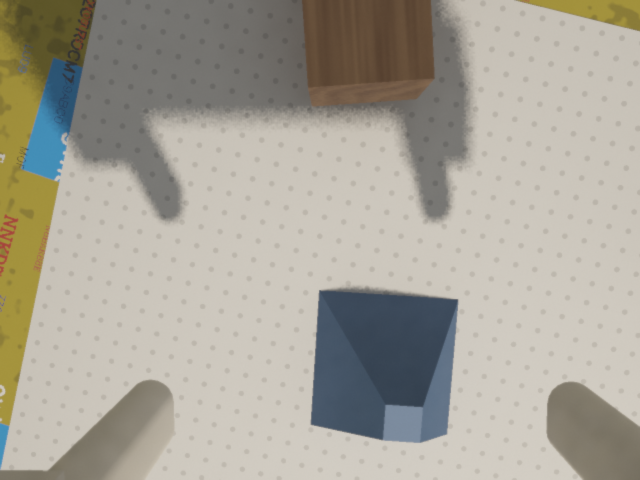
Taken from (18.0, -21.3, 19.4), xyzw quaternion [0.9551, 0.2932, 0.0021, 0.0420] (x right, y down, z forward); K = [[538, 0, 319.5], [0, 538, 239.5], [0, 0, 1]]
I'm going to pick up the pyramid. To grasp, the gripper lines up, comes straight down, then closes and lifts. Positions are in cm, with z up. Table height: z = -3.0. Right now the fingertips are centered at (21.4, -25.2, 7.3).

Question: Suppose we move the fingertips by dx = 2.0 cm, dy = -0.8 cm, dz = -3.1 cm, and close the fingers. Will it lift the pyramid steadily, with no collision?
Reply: No.

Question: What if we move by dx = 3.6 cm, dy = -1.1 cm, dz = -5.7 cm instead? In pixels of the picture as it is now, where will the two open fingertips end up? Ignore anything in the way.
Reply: (293, 430) and (546, 431)

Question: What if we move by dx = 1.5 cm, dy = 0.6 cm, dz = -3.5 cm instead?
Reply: (259, 379) and (551, 380)

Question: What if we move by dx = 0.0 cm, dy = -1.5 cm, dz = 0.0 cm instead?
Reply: (140, 465) and (508, 467)

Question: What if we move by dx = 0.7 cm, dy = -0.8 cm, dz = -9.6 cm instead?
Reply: (246, 345) and (456, 345)

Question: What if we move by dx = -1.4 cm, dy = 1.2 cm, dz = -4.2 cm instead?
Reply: (198, 303) and (479, 303)

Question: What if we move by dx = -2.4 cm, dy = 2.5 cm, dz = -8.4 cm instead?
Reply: (222, 240) and (446, 239)

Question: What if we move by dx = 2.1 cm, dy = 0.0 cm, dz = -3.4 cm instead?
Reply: (266, 406) and (559, 408)
